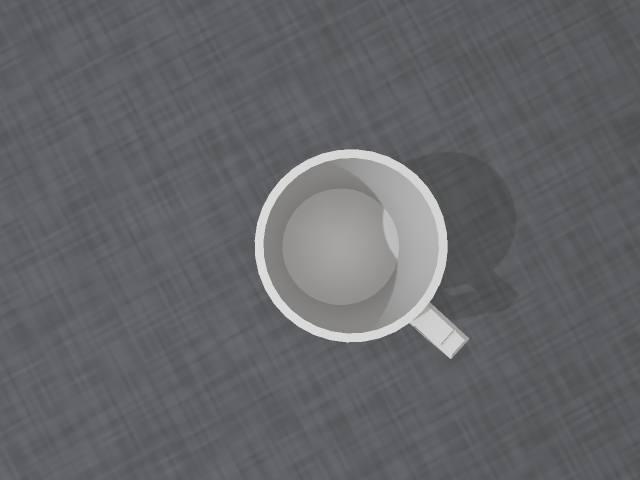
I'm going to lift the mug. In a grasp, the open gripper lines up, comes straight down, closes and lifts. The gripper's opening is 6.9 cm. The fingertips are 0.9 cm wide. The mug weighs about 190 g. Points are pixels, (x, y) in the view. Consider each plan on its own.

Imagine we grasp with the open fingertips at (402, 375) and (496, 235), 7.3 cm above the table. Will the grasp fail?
Yes.

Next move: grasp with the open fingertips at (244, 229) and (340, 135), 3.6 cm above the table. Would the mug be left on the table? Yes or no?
Yes

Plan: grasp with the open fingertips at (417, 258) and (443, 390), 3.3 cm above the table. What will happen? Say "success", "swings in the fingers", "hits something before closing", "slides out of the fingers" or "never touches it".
hits something before closing

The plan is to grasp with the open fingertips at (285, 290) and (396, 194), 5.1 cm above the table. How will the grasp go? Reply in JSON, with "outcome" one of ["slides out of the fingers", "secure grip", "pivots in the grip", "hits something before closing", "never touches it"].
{"outcome": "hits something before closing"}

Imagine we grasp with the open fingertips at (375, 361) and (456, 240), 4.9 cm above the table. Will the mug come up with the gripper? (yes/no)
yes

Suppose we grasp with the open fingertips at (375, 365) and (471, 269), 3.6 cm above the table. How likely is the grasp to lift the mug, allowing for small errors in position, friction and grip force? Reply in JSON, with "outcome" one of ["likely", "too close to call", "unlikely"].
{"outcome": "likely"}

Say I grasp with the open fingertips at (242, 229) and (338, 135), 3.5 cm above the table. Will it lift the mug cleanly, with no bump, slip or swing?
No
